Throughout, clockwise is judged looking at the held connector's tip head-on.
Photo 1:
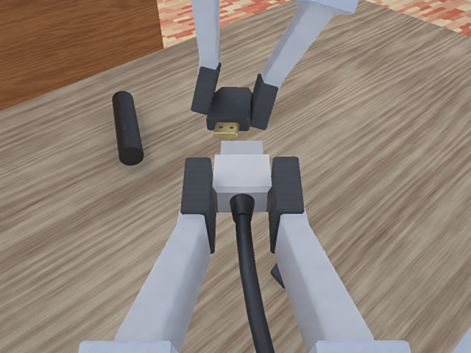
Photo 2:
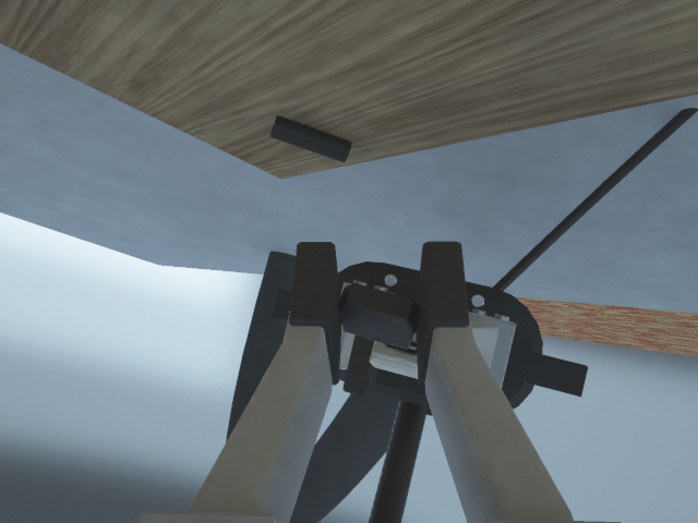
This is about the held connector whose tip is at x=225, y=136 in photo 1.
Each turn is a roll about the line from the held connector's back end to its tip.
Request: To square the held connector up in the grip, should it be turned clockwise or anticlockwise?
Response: clockwise
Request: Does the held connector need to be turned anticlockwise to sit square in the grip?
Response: no
